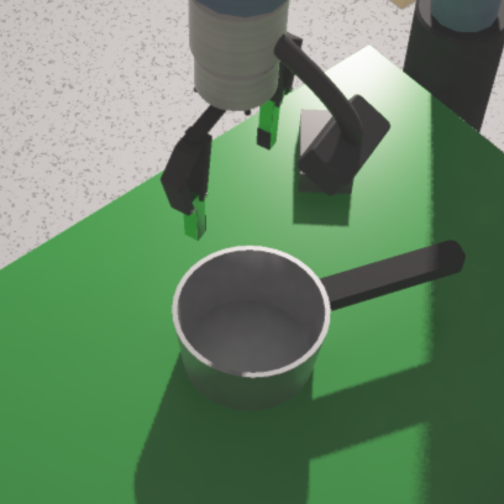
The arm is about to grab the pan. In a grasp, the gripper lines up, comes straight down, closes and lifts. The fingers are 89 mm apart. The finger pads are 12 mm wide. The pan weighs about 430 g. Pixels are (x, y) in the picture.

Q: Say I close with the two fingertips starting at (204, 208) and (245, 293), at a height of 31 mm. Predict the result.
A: It's held firmly, and lifts cleanly.
